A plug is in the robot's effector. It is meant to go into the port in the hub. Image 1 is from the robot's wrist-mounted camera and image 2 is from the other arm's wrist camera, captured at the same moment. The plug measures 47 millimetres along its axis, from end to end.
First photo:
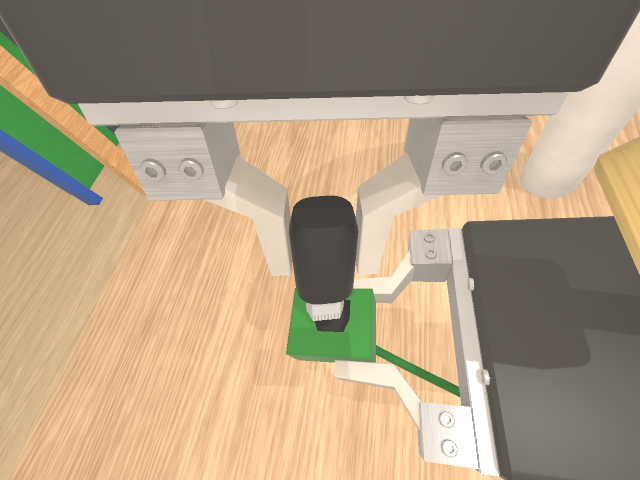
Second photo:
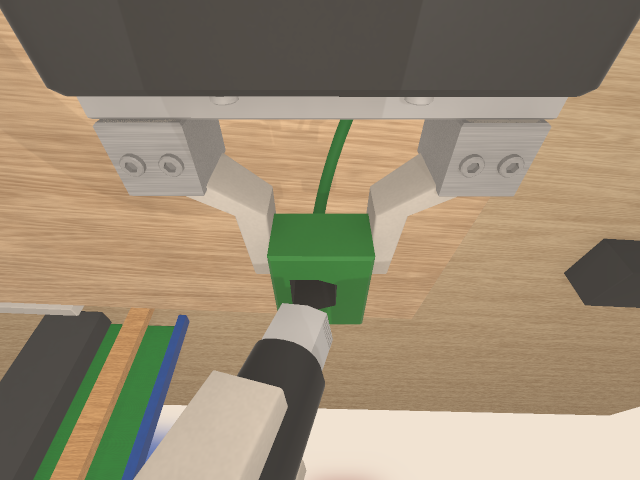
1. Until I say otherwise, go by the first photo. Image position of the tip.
(324, 306)
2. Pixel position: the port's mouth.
(331, 315)
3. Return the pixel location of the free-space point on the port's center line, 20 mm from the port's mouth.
(319, 299)
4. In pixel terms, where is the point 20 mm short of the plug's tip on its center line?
(324, 273)
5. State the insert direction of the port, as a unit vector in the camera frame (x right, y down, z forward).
[0.24, 0.48, 0.84]
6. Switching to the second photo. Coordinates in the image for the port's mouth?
(313, 295)
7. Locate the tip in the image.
(308, 323)
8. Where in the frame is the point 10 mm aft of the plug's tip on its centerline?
(295, 353)
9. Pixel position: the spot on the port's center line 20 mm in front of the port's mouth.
(312, 363)
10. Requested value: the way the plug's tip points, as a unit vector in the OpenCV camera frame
[0.31, -0.54, 0.78]
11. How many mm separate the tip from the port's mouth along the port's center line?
8.5 mm
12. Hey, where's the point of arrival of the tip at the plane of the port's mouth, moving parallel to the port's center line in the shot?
(309, 297)
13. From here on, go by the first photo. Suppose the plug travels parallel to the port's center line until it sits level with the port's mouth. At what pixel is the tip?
(329, 312)
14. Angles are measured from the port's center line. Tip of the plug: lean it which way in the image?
Right
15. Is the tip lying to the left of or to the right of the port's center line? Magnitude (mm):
0.8 mm left
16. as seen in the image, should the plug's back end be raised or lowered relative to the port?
it should be lowered.
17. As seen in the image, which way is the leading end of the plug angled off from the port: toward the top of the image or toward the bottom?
bottom
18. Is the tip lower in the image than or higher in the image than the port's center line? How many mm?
1.3 mm higher
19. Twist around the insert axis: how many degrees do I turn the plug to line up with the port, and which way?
13°, clockwise
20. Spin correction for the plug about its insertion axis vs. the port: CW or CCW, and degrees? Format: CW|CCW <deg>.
CW 13
